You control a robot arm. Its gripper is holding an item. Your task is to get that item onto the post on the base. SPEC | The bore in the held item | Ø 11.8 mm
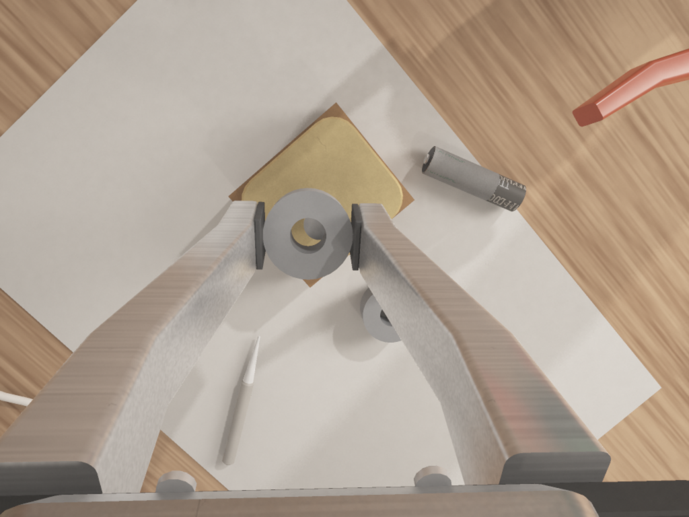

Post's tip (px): x=319, y=224
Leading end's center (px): x=308, y=229
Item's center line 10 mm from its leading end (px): x=308, y=233
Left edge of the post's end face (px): x=303, y=225
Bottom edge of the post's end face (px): x=319, y=239
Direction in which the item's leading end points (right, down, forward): [-0.07, -0.20, 0.98]
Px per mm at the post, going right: 2.7
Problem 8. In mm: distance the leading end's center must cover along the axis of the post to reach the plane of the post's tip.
Can't tell exactly from nearly end-on: about 1 to 21 mm. A look from the side would settle it.
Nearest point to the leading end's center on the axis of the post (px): x=319, y=227
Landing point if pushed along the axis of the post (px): x=308, y=226
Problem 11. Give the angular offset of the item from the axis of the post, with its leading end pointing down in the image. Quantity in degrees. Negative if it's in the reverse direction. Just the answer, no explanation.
0
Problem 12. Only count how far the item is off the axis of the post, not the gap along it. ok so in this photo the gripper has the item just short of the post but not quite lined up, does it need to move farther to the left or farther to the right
farther to the right
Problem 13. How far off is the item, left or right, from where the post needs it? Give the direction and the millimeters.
4.0 mm left
